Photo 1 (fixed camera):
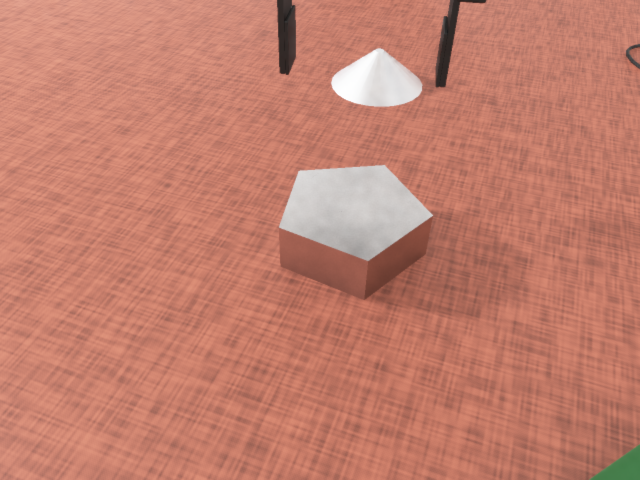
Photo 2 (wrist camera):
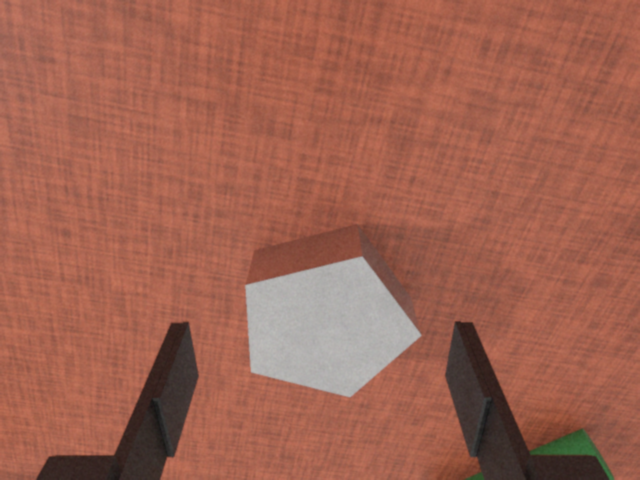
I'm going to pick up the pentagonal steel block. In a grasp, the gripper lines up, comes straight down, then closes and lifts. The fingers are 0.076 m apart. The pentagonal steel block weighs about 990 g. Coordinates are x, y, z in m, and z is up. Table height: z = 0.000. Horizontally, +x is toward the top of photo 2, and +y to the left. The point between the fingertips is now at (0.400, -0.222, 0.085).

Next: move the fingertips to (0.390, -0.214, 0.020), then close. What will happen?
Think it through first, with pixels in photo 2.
Open fingertips: (214, 260) and (390, 260)
Their height above the table: 0.020 m
Way in: clear.
The fingers overlap it by 0.009 m from their tips.
They meet a corner or a slope.
That's too steep for friction to hold.
Answer: It slips out as the fingers close.

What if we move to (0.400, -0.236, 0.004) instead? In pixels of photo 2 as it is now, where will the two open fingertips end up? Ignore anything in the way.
(266, 222) and (435, 222)

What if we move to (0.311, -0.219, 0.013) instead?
(243, 379) and (387, 378)

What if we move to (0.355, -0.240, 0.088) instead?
(262, 454) and (485, 453)

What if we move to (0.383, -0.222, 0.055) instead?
(219, 327) and (423, 327)

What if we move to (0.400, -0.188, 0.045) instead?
(127, 274) and (330, 273)

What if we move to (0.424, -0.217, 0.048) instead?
(196, 220) and (418, 220)

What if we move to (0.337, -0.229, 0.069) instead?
(241, 440) and (433, 440)
